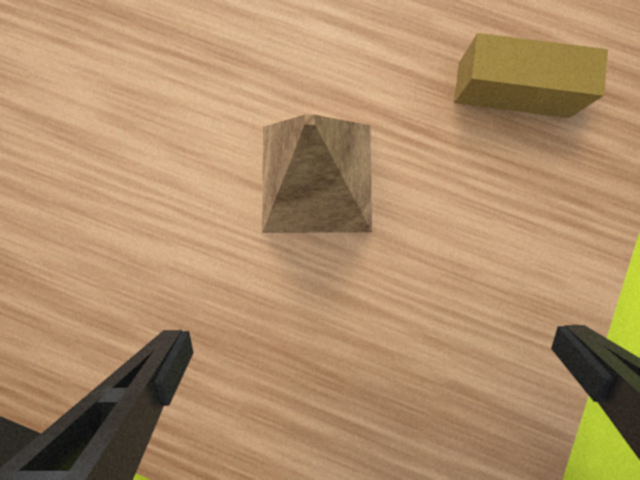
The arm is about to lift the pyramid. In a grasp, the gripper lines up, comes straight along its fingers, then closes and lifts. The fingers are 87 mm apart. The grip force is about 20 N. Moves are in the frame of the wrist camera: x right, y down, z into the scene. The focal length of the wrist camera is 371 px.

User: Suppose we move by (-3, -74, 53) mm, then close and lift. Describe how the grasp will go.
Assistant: It slips out of the fingers as they lift.

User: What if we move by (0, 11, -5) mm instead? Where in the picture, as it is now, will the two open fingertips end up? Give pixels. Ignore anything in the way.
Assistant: (184, 396) and (568, 392)
